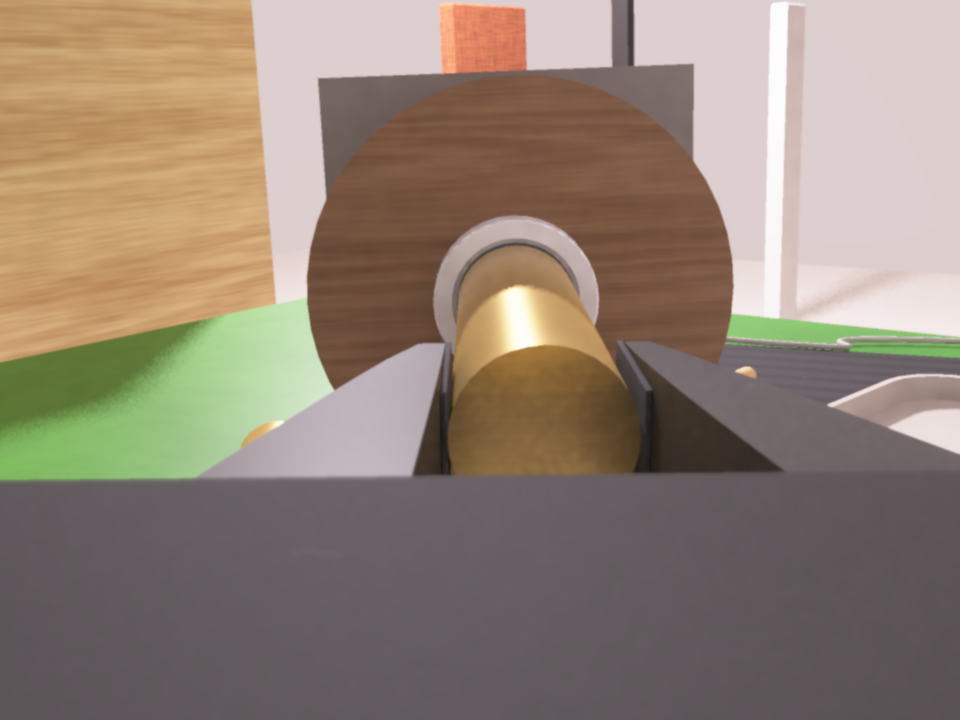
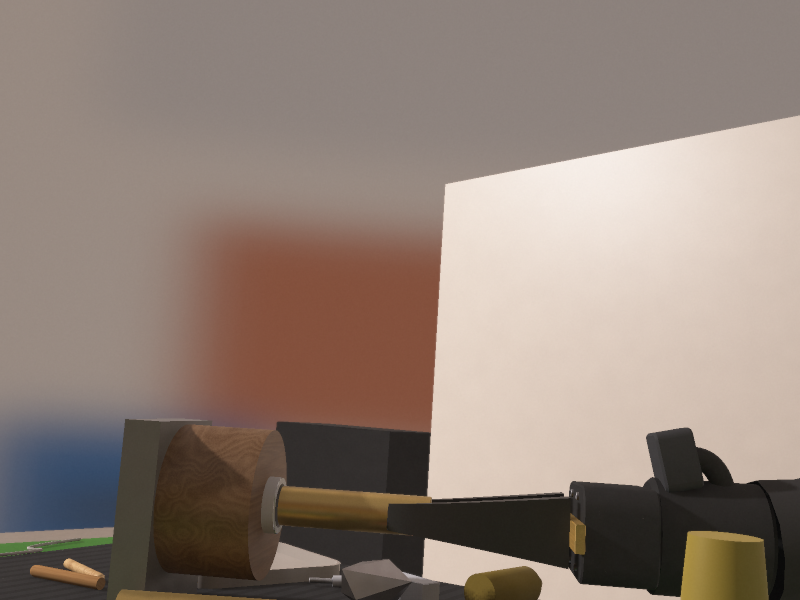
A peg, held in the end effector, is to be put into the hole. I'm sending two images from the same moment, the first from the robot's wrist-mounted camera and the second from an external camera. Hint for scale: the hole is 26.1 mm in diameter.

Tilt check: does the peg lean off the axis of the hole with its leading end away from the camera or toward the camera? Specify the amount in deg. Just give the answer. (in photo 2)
0 deg
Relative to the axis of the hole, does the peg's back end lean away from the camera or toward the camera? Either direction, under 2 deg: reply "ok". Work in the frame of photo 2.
ok
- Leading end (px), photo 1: (516, 303)
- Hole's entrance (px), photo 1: (516, 302)
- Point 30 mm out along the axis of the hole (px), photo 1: (522, 330)
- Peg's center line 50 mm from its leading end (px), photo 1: (527, 356)
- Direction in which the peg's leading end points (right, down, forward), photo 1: [-0.01, -0.23, 0.97]
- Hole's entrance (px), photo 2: (280, 505)
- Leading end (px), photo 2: (282, 505)
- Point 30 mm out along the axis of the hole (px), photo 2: (325, 508)
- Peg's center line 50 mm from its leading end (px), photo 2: (357, 511)
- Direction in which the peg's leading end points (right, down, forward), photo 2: [-0.99, -0.05, 0.11]
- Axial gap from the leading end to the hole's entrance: 0.13 cm
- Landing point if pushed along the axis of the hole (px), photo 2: (280, 505)
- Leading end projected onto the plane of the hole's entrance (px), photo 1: (516, 302)
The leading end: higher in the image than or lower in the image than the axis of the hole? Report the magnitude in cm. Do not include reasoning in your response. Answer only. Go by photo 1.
0.00 cm
